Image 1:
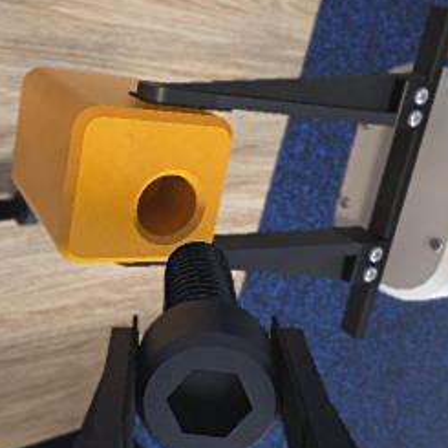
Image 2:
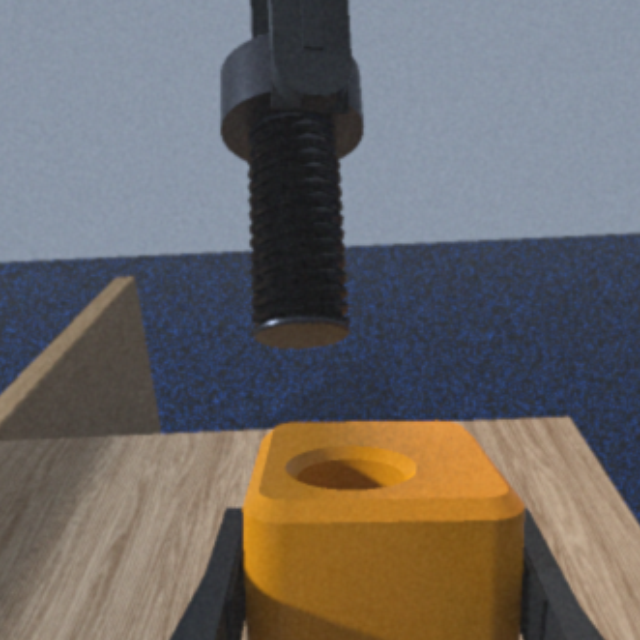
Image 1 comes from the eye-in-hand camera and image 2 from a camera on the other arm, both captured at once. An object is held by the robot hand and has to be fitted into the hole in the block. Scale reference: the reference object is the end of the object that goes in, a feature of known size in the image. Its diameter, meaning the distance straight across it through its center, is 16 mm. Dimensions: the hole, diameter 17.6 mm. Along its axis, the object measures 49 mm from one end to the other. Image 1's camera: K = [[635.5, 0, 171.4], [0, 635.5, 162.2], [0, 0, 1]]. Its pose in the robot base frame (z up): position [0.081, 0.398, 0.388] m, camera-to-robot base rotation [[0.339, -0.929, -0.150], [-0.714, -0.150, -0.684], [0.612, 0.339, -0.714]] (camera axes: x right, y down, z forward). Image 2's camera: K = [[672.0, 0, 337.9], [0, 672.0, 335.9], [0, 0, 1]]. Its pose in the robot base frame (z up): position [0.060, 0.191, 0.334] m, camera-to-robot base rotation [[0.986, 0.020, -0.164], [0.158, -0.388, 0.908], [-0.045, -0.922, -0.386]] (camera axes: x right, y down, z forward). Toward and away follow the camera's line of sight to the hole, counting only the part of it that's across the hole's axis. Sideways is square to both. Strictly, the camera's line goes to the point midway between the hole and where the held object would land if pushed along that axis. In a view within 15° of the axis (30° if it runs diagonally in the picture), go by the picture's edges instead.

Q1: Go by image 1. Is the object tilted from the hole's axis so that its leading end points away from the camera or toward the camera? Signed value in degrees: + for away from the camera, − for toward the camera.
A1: +18

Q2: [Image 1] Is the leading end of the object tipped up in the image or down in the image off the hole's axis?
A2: up

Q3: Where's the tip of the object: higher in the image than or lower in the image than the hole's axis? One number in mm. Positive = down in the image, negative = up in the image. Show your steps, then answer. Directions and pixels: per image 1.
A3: Leading end at (197, 270), hole at (170, 208)
Gap along the axis ≈ 21.1 mm
Pushed straight in, it lands at (161, 235)
Its miss has a component of 25.9 px down in the image
Scale that way ≈ 3.79 px/mm
Offset = 25.9 / 3.79 = 6.8 mm
=> +6.8
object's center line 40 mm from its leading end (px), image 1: (206, 371)
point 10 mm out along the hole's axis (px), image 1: (186, 222)
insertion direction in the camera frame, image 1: [-0.41, -0.29, 0.86]
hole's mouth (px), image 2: (350, 465)
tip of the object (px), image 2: (301, 336)
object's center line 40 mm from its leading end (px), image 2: (292, 117)
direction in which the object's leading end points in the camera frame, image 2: [0.06, 0.96, -0.27]
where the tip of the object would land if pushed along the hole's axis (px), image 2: (303, 464)
